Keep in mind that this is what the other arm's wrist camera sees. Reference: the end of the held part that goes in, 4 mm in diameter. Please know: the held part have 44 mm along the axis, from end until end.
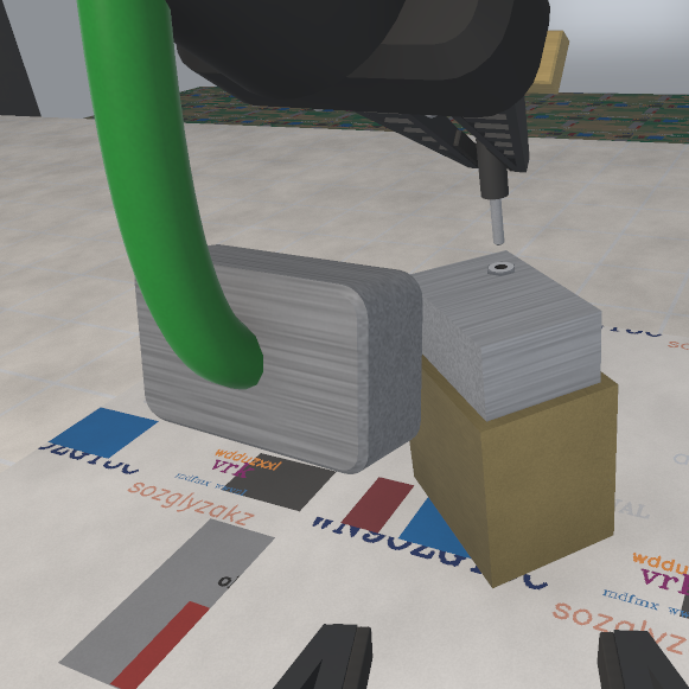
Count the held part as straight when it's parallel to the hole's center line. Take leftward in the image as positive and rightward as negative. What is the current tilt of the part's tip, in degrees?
-1.6°
